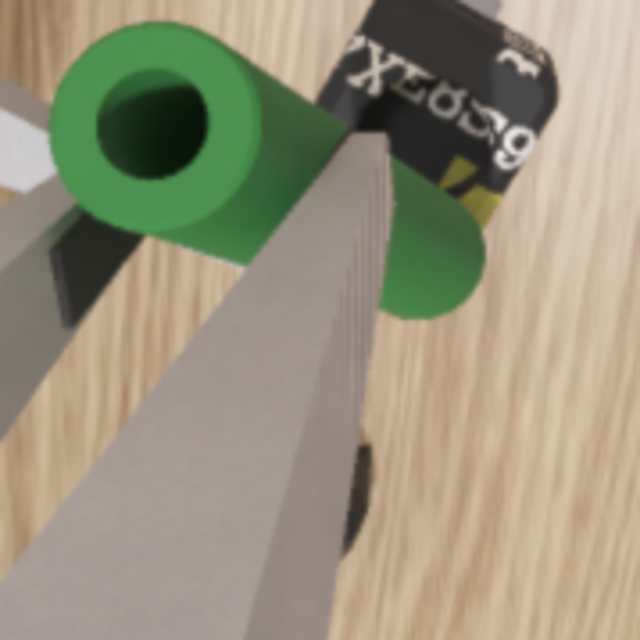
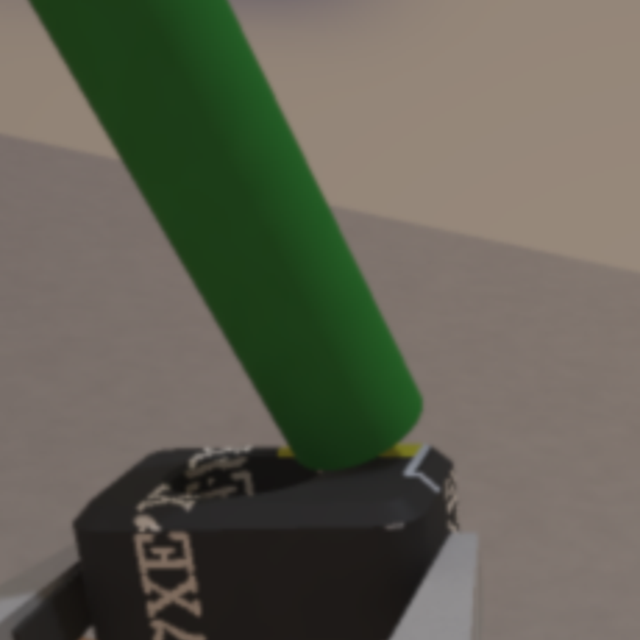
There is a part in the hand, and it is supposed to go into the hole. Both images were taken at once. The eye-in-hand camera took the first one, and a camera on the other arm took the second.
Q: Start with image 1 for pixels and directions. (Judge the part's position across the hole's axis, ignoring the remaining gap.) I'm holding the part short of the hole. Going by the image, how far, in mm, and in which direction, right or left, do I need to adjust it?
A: 1 mm, right
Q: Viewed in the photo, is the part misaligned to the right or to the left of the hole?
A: Left
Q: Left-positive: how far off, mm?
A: 1 mm
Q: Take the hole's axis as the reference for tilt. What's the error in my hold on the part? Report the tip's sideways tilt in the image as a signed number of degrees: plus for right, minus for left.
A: 10°
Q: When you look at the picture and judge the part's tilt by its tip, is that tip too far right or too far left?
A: The tip is too far right.
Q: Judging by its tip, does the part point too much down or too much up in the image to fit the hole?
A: down
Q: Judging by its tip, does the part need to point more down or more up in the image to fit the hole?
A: up
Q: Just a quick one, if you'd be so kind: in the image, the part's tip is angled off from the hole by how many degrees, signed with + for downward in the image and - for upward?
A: +23°
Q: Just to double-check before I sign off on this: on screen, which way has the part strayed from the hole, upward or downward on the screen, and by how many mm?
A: Downward, 15 mm
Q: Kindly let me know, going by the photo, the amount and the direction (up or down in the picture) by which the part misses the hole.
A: Down, 15 mm
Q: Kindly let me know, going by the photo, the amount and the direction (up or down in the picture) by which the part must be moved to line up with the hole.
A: Up, 15 mm
